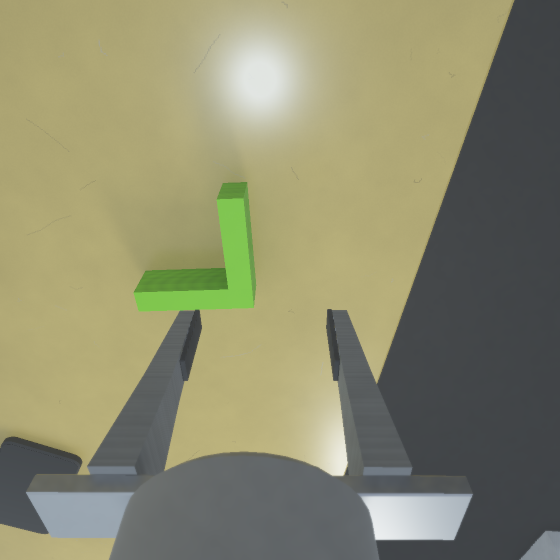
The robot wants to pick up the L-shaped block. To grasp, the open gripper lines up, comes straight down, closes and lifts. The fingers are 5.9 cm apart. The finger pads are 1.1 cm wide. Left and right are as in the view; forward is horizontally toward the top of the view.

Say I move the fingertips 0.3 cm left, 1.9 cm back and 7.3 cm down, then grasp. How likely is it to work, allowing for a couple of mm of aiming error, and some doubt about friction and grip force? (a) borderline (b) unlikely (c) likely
a
